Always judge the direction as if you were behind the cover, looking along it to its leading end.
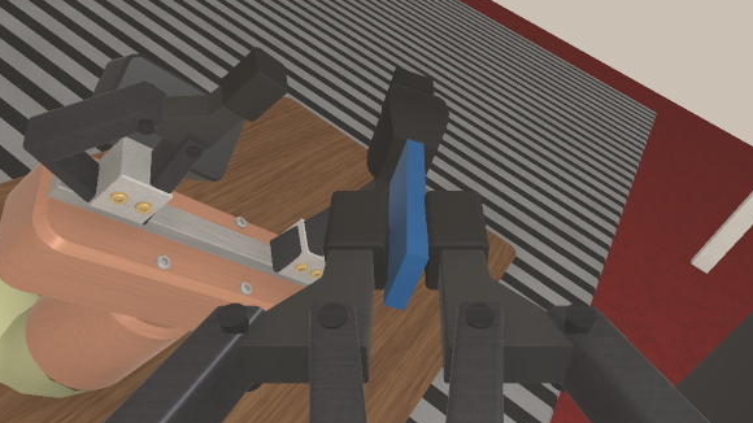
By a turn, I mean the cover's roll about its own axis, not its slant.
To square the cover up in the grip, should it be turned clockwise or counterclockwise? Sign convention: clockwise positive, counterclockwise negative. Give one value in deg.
-19
